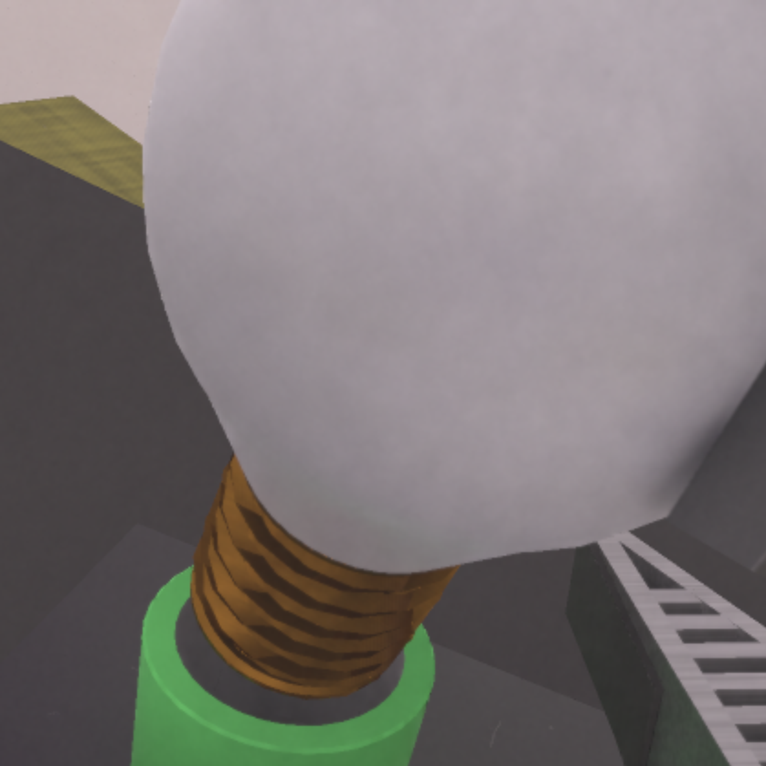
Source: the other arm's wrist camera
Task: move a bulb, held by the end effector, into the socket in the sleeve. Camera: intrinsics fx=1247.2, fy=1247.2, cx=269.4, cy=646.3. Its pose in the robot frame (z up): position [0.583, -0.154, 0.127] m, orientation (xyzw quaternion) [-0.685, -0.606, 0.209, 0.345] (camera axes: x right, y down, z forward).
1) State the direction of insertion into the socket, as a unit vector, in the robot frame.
[0.00, 0.00, -1.00]

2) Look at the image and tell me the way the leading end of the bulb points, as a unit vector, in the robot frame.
[-0.28, -0.08, -0.96]

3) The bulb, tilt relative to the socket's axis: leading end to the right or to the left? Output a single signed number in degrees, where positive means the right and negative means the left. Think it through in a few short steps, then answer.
Leading end at (297, 604)
50 mm back along its center line: (465, 271)
If it were straight, that would be at (382, 167)
The difference has a component of 98.0 px to the right
At about 12.08 px/mm, that's 98.0 / 12.08 = 8.1 mm
Its top leans asin(8.1 / 50) = 9° that way, so its leading end points to the left
Answer: -9

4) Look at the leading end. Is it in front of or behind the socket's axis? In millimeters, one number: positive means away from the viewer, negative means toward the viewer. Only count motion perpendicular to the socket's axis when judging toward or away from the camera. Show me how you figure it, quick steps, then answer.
Leading end at (297, 604), socket at (290, 641)
Gap along the axis ≈ 5.7 mm
Pushed straight in, it lands at (290, 641)
Its miss has a component of 0.4 px toward the viewer
Scale that way ≈ 5.76 px/mm
Offset = 0.4 / 5.76 = 0.1 mm
Answer: -0.1

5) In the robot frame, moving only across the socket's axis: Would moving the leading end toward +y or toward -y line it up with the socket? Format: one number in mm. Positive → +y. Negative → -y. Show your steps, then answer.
Move to the right ≈ 0.1 mm, along [0.32, 0.95, 0.00]
Move away from the viewer ≈ 0.1 mm, along [-0.95, 0.32, 0.00]
y: 0.1 × 0.95 + 0.1 × 0.32 = 0.1 mm
Answer: +0.1

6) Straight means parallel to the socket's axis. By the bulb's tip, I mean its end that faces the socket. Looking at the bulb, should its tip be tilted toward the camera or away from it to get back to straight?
toward

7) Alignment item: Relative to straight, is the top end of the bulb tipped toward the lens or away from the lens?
The top end is tipped 14° toward the lens.
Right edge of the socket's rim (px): (404, 663)
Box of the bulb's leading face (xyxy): [195, 519, 395, 696]
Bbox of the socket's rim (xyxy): [175, 566, 404, 725]
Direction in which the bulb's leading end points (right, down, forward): [-0.25, 0.50, 0.83]
